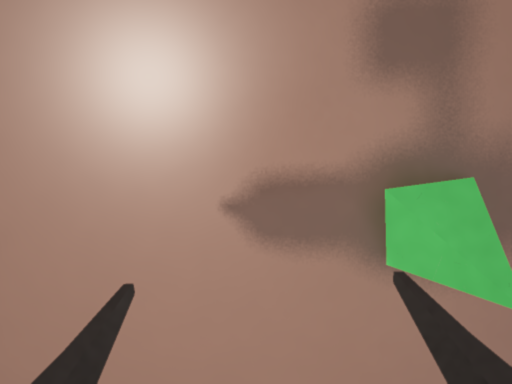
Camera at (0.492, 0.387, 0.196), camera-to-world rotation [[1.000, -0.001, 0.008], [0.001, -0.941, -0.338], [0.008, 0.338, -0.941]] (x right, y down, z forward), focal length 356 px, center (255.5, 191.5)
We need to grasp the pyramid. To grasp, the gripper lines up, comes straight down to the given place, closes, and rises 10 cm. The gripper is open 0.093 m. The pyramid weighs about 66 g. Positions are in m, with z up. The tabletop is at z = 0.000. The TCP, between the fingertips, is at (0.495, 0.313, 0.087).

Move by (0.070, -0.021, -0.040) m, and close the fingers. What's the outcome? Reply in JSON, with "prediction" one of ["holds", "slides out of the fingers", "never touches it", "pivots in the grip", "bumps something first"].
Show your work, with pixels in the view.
Open fingertips: (309, 274) and (501, 266)
Their height above the table: 0.047 m
Way in: clear.
The fingers overlap it by 0.032 m from their tips.
Width at the pads: 0.022 m
Once gripped, the pads press on it about 15° from head-on.
Weight: about 66 g
Center of mass: (445, 239), 0.002 m horizontally from the middle of where it's gripped
The pads can hold that.
Answer: {"prediction": "holds"}
